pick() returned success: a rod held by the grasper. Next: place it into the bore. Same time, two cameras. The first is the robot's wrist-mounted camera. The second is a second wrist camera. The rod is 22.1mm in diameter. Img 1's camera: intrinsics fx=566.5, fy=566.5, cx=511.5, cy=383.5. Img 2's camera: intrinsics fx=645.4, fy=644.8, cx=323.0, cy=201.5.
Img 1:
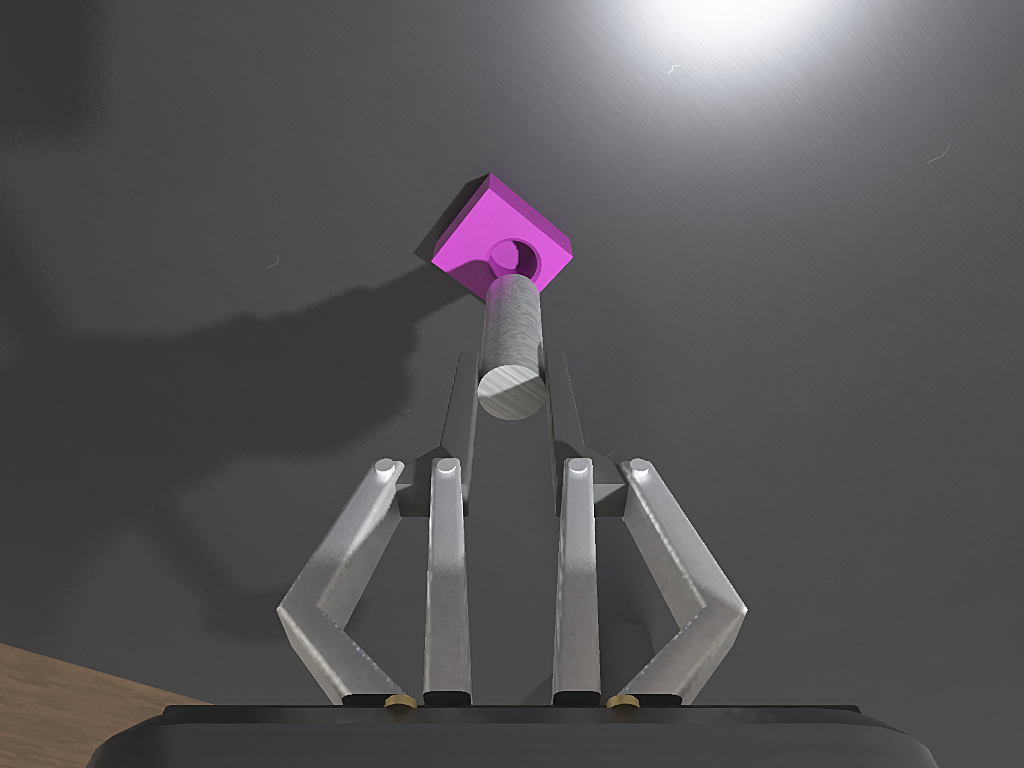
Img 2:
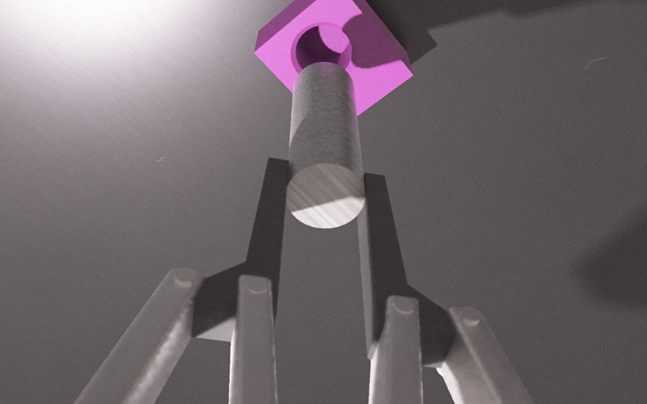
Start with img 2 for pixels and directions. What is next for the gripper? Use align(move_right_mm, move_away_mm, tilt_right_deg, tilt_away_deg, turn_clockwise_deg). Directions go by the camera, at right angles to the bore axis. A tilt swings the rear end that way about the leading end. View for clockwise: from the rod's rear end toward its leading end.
align(0.1, 0.0, 0, 0, 0)
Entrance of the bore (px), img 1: [512, 265]
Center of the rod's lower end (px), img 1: [513, 298]
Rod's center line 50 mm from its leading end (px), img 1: [512, 364]
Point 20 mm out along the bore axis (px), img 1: [512, 284]
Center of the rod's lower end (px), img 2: [323, 90]
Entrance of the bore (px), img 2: [323, 54]
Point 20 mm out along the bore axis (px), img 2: [324, 75]
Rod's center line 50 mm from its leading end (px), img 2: [324, 164]
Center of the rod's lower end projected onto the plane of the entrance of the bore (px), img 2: [323, 54]
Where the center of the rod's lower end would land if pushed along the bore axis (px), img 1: [513, 265]
